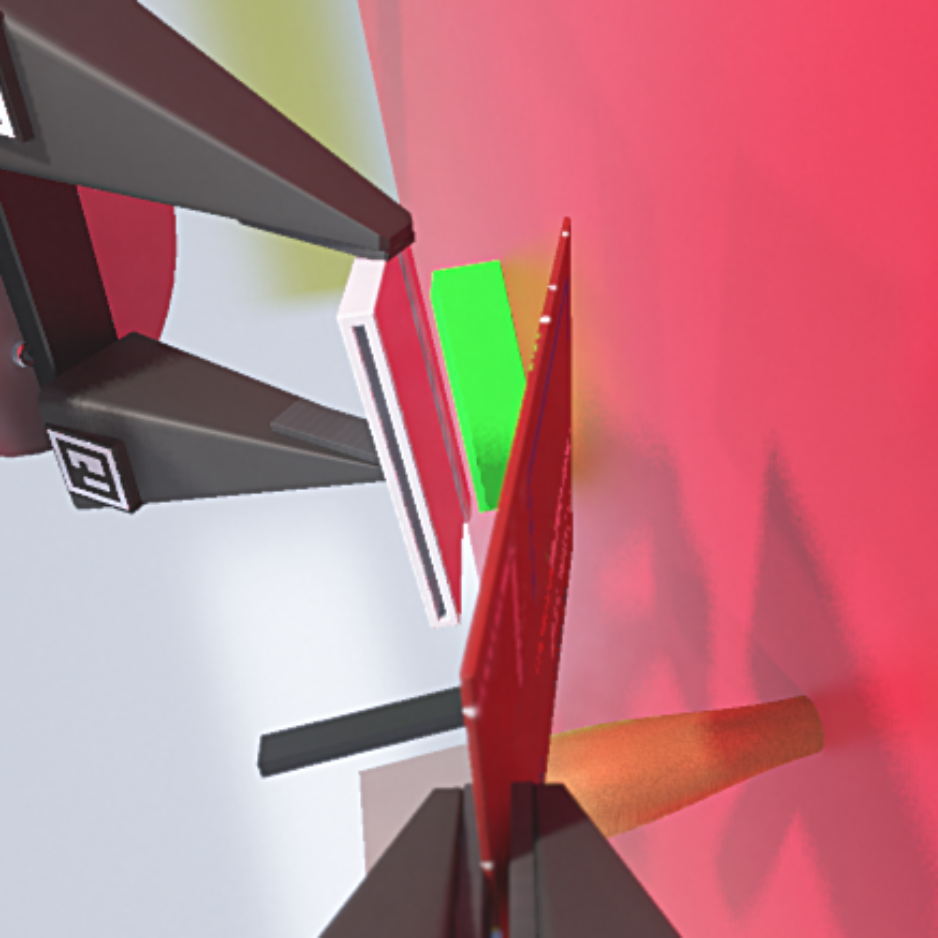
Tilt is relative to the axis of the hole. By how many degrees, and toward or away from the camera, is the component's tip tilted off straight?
2.6 degrees, toward the camera.
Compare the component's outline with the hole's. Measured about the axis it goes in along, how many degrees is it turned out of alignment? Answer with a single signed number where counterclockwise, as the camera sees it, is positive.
-7.4 degrees
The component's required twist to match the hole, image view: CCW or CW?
CCW
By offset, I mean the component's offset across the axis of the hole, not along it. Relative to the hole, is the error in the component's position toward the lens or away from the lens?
Toward the lens
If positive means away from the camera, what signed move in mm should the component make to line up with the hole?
+17.2 mm
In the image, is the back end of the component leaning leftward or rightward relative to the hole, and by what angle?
Leftward, 8.1°
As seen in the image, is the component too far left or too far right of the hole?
Too far right
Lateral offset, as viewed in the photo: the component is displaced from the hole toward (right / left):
Right
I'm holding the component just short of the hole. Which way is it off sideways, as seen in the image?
Right.
